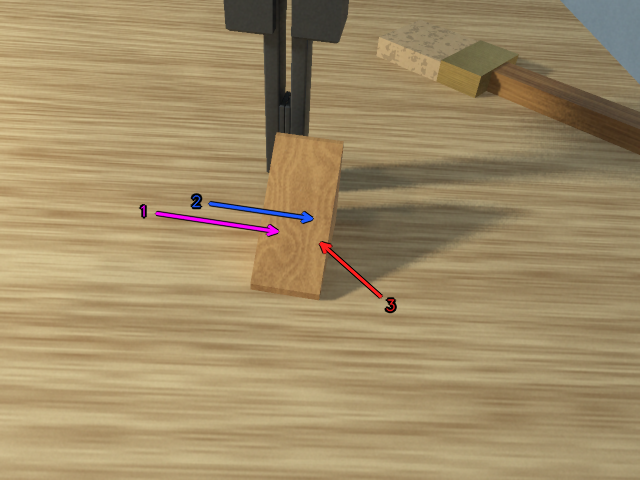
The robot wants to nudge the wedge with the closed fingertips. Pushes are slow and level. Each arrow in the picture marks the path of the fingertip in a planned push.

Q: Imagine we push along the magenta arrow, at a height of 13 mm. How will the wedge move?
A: It slides, and turns counterclockwise by about 20° (seen from above).
